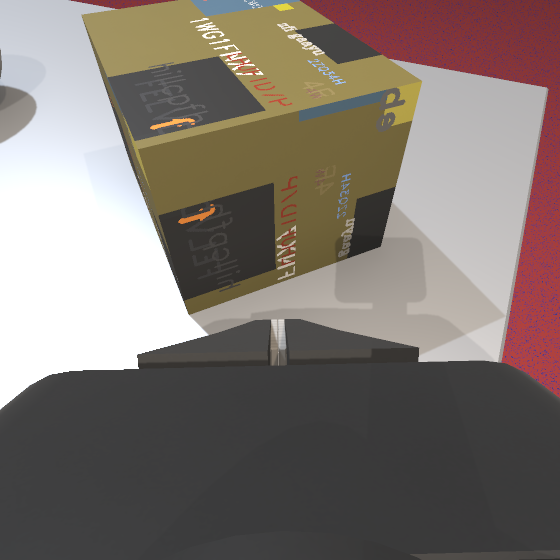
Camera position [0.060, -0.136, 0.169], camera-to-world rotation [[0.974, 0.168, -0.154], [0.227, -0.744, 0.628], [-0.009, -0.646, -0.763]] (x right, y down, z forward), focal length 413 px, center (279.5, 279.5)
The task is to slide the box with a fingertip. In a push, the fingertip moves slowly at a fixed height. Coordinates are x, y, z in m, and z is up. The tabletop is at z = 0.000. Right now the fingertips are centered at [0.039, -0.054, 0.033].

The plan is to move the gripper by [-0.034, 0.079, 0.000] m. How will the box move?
It slides along with almost no turn.

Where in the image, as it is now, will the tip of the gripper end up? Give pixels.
[248, 200]

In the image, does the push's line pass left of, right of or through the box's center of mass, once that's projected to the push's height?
Through it
